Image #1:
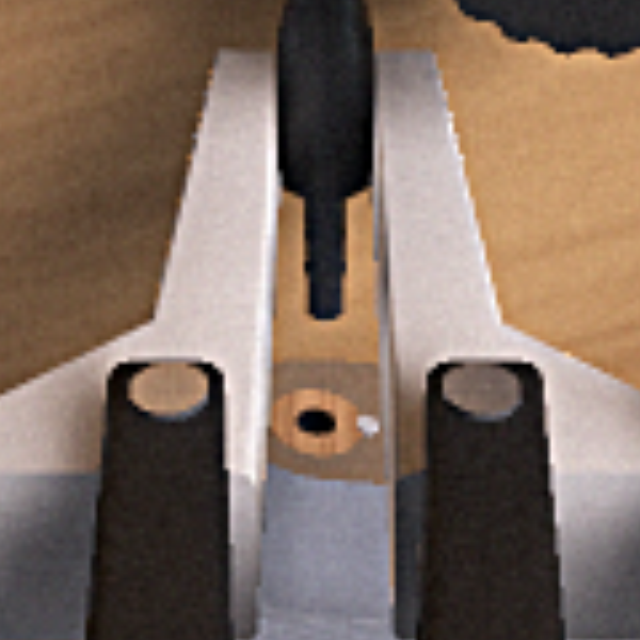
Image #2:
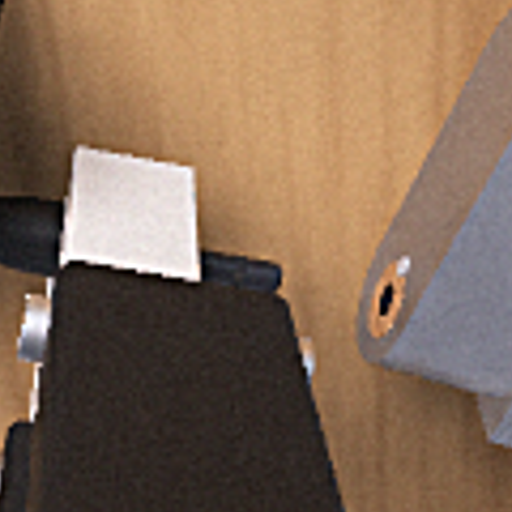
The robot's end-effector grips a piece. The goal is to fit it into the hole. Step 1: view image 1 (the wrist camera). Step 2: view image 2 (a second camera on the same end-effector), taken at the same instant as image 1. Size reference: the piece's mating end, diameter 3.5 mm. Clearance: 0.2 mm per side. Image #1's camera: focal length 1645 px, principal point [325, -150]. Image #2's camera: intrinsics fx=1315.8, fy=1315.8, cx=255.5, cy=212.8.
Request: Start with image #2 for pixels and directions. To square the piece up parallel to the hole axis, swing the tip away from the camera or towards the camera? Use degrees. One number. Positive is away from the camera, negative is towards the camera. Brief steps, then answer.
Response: If it were straight, the piece would be seen about 74° from end-on
It's seen about 78° from end-on
Its tail end leans 78 - 74 = 4° away from the camera, so its tip points towards the camera
Answer: 4

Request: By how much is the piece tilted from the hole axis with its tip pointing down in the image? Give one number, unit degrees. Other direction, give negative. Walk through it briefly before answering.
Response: Tip at [279, 279]
20 mm back along its center line: [96, 246]
If it were straight, that would be at [102, 228]
The difference has a component of 19.2 px down in the image
At about 9.57 px/mm, that's 19.2 / 9.57 = 2.0 mm
Its tail end leans asin(2.0 / 20) = 6° that way, so its tip points up in the image
Answer: -6
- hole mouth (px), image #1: [316, 422]
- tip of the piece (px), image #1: [325, 313]
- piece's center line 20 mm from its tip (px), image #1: [325, 114]
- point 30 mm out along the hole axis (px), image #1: [357, 138]
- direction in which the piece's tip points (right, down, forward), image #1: [0.00, 0.94, 0.35]
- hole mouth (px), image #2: [386, 300]
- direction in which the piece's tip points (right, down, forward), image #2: [0.97, 0.18, 0.19]
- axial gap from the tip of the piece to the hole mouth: 12.6 mm
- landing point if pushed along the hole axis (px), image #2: [385, 309]
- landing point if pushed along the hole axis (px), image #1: [308, 427]
